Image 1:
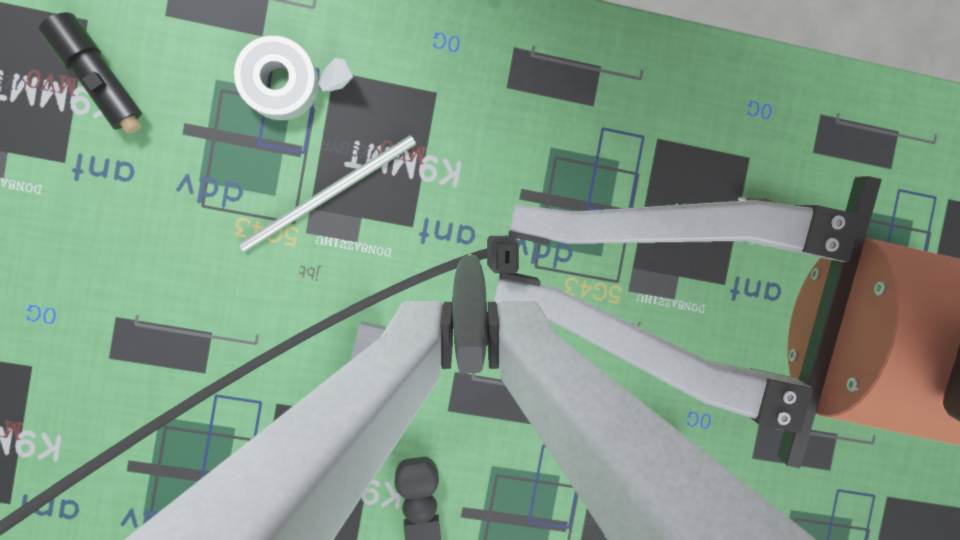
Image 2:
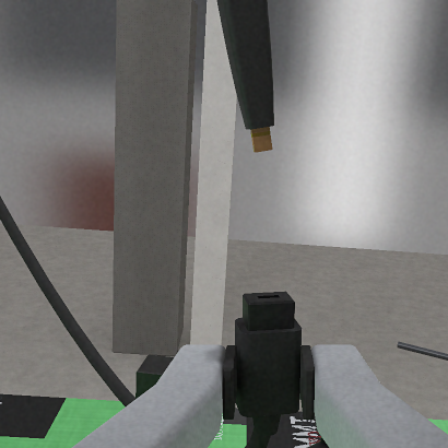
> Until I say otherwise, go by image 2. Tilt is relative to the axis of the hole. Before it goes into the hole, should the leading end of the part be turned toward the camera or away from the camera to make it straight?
away
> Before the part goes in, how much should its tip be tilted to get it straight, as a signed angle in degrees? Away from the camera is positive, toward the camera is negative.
+2°
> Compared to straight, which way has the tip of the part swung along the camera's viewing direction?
Toward the camera
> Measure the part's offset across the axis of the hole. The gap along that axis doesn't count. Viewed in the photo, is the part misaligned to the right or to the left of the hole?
Left
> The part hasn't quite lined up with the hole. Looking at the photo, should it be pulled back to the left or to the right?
It should be pulled back to the right.
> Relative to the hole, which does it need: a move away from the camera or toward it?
toward
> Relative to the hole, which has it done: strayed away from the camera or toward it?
away
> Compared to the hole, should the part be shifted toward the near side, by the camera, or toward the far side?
Toward the near side, 15 mm.
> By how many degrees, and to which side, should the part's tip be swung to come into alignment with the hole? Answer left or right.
9 degrees, left
